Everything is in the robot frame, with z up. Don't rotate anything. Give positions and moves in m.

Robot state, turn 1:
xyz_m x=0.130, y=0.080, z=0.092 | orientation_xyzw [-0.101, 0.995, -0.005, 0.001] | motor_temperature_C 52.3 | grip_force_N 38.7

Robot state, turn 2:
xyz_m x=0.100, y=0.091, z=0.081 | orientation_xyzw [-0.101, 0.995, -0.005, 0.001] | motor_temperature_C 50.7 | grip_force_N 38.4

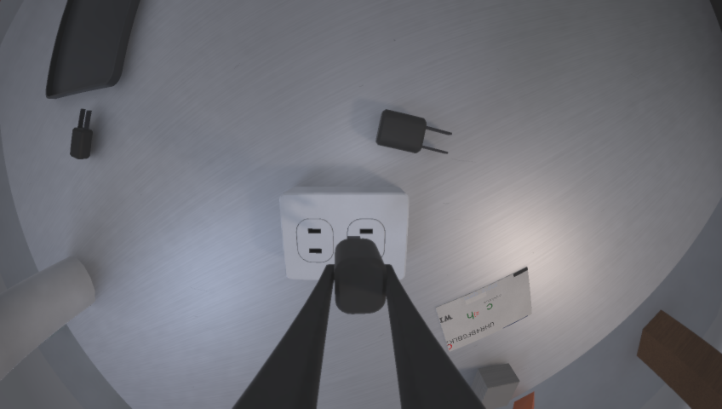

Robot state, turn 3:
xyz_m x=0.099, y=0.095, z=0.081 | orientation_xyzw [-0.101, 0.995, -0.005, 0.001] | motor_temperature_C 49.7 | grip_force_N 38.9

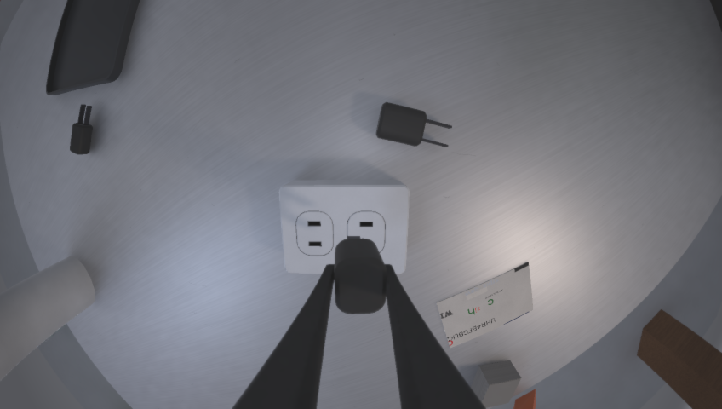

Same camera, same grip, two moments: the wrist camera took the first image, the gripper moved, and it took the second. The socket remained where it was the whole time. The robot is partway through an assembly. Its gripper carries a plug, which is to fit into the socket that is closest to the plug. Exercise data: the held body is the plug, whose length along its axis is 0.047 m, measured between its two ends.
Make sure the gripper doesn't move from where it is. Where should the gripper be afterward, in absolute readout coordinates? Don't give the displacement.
x=0.099, y=0.095, z=0.081

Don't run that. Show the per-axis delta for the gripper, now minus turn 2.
x=-0.001, y=0.004, z=0.000

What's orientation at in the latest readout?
[-0.101, 0.995, -0.005, 0.001]
